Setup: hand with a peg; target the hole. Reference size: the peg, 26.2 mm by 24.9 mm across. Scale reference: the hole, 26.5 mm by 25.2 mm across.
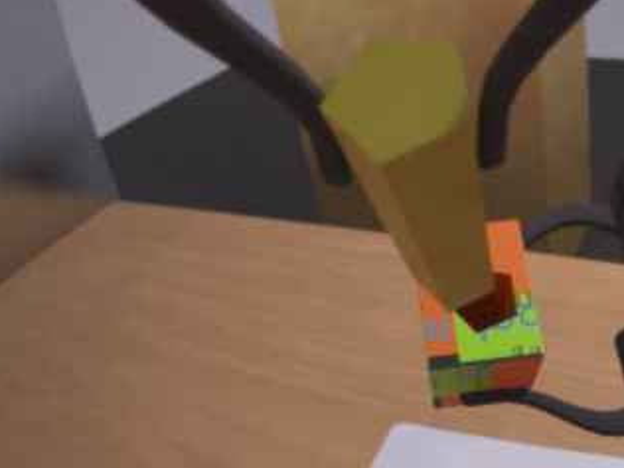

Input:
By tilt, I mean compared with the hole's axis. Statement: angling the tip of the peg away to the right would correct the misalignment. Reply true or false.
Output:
false
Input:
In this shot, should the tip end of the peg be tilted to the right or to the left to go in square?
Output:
It should be tilted to the left.
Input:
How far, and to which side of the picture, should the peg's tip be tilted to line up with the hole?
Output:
4.7° to the left
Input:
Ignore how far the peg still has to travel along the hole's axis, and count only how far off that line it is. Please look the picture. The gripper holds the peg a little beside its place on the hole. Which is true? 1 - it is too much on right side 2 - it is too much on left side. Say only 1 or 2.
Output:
2
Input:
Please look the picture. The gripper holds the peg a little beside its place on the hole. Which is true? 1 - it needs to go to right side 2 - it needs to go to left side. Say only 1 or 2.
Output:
1
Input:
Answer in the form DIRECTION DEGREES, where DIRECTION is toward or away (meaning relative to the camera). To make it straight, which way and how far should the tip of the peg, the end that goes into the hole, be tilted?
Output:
toward 8.9
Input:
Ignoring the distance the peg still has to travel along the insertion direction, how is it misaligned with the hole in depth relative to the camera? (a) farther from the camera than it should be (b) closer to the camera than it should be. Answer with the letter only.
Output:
b
